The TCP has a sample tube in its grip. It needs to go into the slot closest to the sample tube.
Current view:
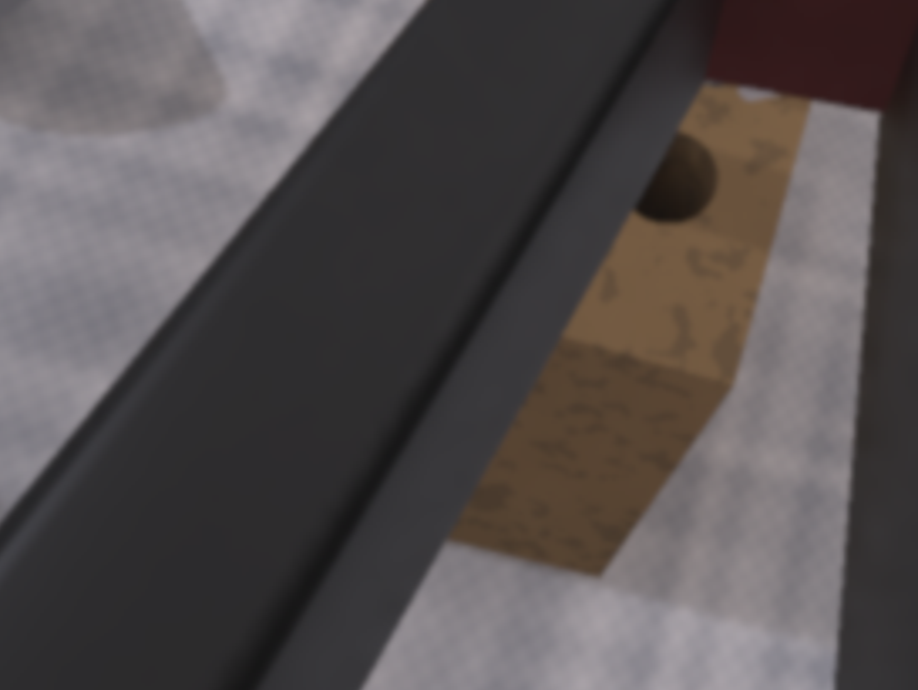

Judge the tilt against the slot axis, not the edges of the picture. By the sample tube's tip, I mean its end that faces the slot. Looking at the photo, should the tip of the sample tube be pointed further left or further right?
It should be pointed further right.
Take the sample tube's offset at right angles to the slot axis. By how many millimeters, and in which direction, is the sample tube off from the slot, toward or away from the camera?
2.5 mm away from the camera
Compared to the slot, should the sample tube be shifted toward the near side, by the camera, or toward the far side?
Toward the near side, 2.5 mm.
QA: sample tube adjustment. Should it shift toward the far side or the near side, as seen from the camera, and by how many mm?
Near side, 2.5 mm
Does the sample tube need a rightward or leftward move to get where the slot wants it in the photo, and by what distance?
Leftward, 2.6 mm
